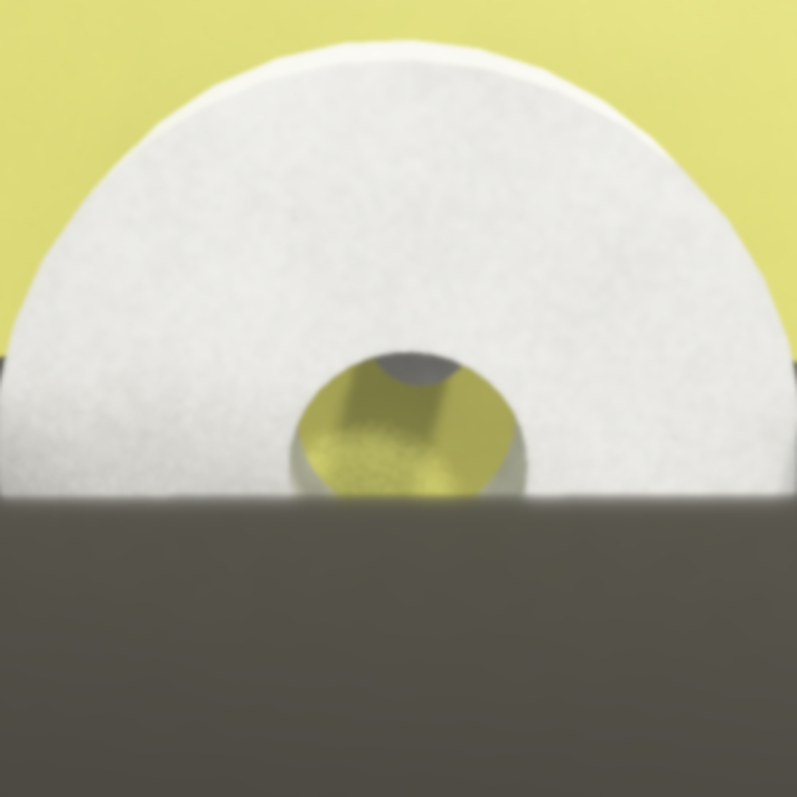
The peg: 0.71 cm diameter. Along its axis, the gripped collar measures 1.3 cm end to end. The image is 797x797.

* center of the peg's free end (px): x=420, y=333
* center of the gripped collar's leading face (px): x=406, y=414
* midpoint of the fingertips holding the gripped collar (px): x=407, y=452
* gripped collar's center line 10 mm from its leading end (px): x=408, y=454
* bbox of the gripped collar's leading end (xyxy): [29, 42, 763, 750]
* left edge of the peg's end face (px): x=367, y=334
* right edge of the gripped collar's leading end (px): x=765, y=404
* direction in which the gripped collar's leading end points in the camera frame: [-0.13, -0.30, 0.94]

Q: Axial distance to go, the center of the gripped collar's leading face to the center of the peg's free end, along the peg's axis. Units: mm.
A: Hard to tell when looking along the axis: roughly 0 to 10 mm. A look from the side would settle it.
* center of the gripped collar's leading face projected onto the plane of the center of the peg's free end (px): x=407, y=410

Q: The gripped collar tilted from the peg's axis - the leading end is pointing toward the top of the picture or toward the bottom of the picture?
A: up

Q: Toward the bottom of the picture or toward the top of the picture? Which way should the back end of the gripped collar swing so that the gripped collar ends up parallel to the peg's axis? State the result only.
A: up

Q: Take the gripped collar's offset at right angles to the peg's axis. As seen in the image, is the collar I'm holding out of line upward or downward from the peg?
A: downward

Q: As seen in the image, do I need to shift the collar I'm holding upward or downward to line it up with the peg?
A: upward

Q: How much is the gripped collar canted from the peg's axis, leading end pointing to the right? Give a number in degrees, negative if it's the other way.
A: -1.5

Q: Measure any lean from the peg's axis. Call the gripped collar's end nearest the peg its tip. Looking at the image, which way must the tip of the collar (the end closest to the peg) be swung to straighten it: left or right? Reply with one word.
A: right
